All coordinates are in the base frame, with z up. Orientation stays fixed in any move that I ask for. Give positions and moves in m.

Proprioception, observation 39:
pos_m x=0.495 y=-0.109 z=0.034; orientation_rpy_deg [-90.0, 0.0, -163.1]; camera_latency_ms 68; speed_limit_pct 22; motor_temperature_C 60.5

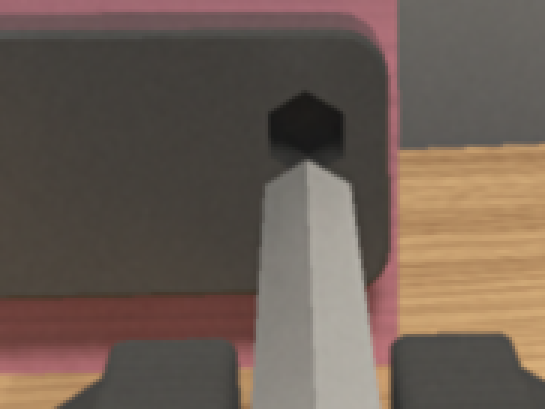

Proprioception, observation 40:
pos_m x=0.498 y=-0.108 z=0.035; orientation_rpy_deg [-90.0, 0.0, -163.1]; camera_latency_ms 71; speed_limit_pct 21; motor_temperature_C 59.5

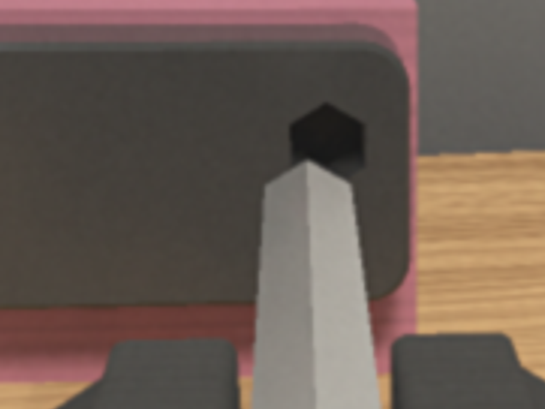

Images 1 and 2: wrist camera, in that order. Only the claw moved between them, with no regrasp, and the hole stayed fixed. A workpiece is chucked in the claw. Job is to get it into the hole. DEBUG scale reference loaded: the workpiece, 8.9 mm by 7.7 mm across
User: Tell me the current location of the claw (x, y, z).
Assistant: x=0.498 y=-0.108 z=0.035
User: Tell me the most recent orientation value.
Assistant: [-90.0, 0.0, -163.1]
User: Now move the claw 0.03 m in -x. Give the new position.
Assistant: x=0.468 y=-0.108 z=0.035
